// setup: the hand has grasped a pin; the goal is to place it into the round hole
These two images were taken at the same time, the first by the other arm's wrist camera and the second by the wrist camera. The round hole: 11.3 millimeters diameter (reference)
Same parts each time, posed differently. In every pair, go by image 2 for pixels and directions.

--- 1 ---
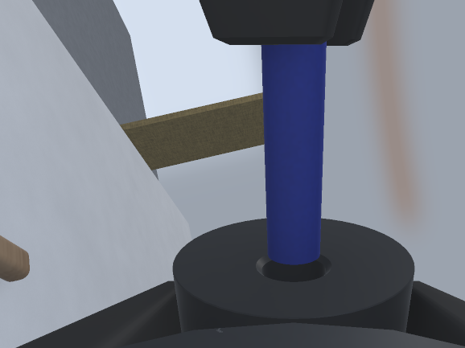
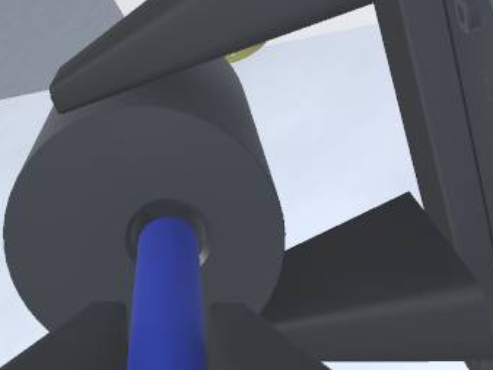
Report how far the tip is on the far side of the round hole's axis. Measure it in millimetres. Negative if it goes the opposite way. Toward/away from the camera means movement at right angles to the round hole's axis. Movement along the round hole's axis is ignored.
0

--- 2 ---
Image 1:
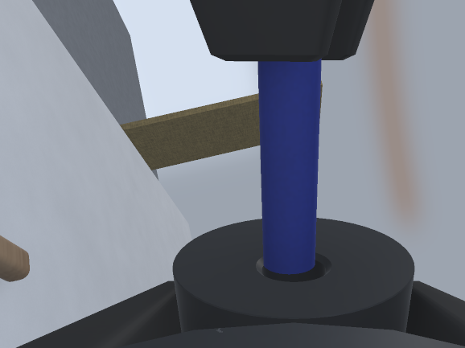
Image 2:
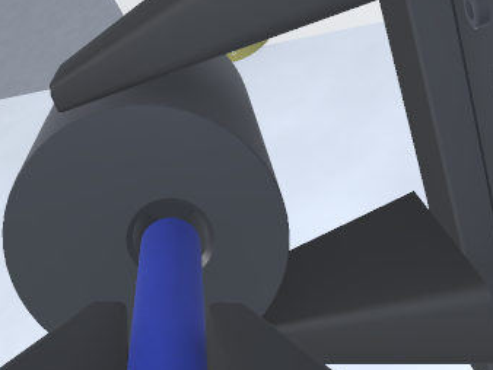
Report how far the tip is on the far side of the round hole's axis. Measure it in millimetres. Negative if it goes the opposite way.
+1

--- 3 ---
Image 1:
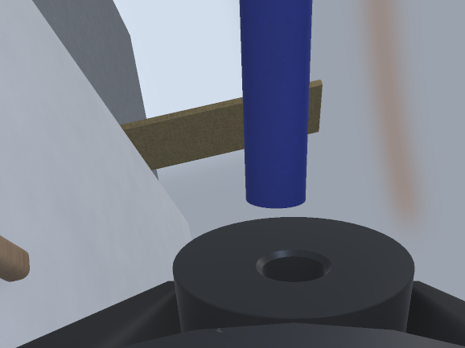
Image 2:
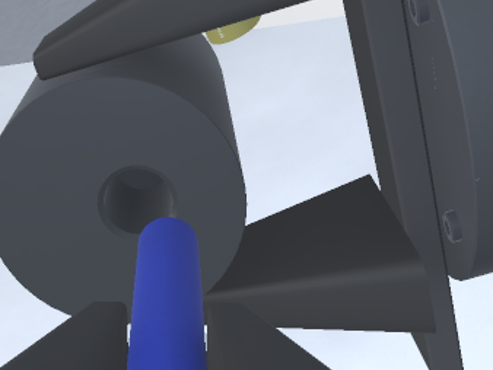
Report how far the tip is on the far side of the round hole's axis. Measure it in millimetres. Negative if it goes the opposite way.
+1

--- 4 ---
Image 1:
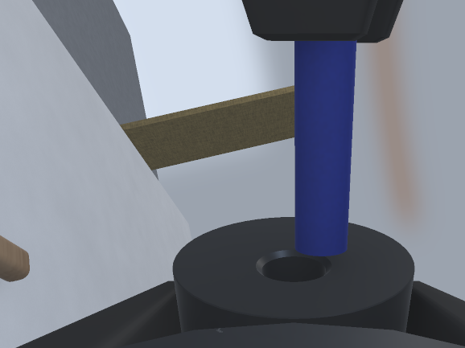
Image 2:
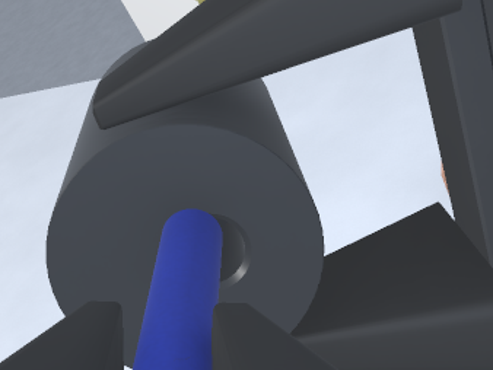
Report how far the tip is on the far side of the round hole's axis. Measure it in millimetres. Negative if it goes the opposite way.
-4

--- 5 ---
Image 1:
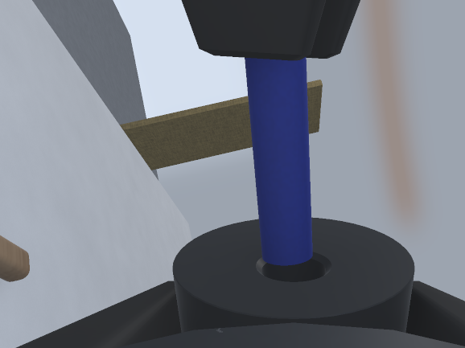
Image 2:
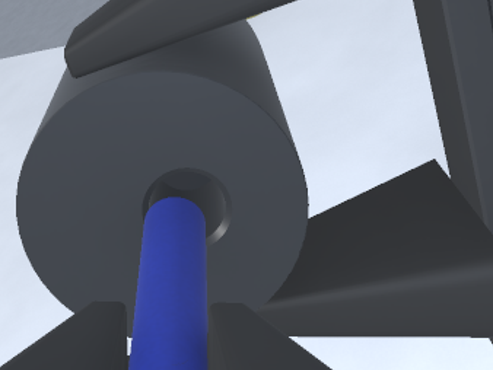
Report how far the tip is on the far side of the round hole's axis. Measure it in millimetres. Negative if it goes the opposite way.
+2
